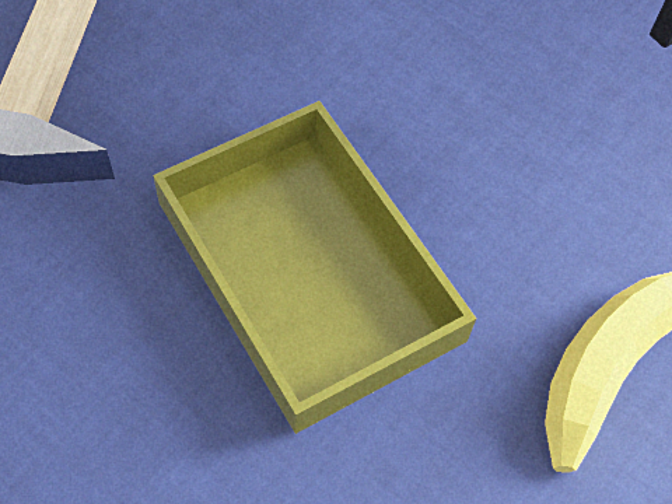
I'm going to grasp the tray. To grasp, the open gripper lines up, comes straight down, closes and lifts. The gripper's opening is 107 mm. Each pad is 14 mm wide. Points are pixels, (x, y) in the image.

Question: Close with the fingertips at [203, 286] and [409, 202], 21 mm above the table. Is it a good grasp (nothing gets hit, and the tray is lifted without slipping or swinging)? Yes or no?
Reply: Yes
